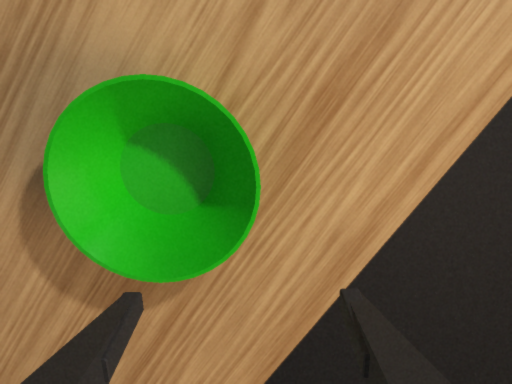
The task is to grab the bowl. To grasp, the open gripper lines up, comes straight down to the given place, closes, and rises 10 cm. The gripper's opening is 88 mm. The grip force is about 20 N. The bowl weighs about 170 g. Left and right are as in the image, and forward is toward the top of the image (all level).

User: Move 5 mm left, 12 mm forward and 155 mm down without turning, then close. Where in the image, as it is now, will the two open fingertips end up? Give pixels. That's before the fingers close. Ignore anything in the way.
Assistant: [189, 180] and [296, 178]

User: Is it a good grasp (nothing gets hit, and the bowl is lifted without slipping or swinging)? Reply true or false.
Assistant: false

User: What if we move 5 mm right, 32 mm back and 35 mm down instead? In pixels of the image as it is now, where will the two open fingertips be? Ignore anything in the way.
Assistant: [174, 315] and [331, 312]

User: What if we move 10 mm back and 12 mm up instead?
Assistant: [137, 338] and [343, 334]

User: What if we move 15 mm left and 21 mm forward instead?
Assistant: [105, 260] and [308, 256]

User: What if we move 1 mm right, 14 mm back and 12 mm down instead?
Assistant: [155, 311] and [334, 308]

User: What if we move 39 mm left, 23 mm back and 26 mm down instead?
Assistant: [87, 310] and [253, 307]

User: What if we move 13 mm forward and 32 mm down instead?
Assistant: [158, 244] and [328, 240]

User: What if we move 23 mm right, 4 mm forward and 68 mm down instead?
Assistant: [211, 232] and [354, 229]

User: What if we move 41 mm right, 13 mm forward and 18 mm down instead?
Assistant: [235, 256] and [418, 253]
